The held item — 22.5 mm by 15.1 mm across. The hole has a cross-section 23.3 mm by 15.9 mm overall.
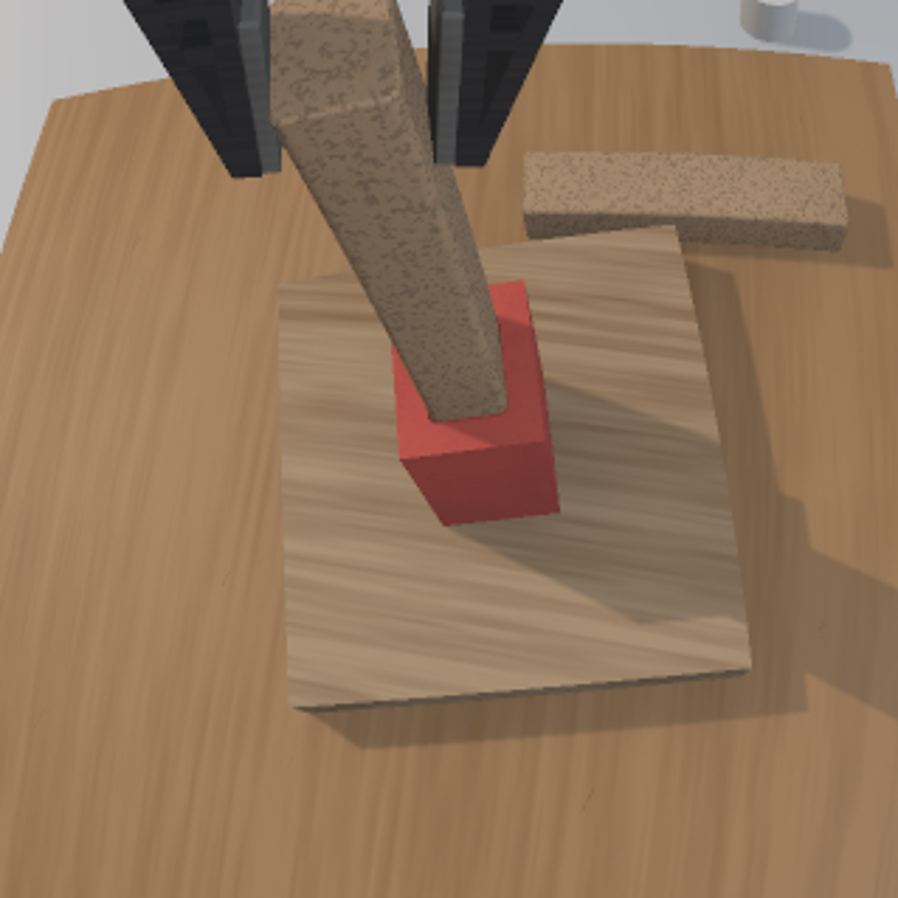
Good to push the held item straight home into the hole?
Yes. It's lined up and straight, so guide it straight in.
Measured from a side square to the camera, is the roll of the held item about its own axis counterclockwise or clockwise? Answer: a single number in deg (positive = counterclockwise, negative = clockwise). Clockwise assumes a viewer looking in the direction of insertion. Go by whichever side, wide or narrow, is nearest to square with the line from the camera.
-13
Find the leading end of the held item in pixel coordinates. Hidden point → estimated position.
(464, 366)
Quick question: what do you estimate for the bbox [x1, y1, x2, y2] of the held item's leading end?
[425, 313, 505, 420]
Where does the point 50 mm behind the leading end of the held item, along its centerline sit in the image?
(408, 225)
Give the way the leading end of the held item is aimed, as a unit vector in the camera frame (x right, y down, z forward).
[0.27, 0.17, 0.95]
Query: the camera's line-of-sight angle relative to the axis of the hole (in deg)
27°
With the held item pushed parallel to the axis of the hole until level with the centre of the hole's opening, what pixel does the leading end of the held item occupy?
(464, 366)
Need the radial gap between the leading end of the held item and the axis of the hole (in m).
0.000 m
